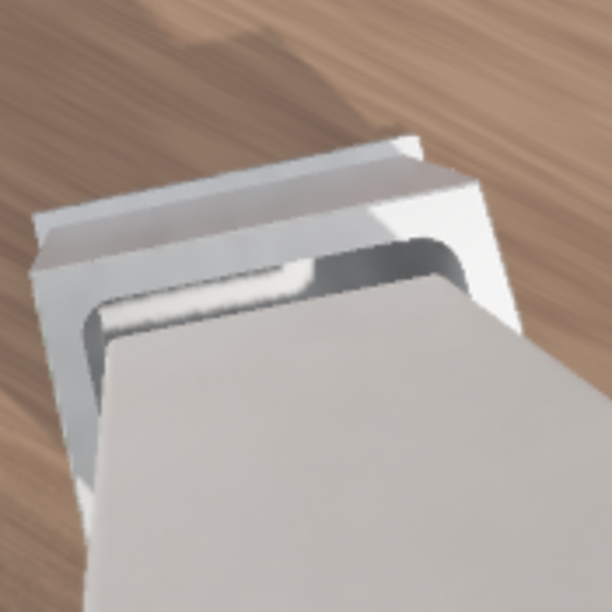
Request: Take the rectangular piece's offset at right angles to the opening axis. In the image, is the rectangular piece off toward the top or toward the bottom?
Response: Bottom

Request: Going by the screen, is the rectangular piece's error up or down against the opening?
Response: The error is down on the screen.

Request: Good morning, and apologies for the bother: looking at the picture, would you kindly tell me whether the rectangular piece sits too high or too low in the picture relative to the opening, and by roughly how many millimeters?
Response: Too low, by 1 mm
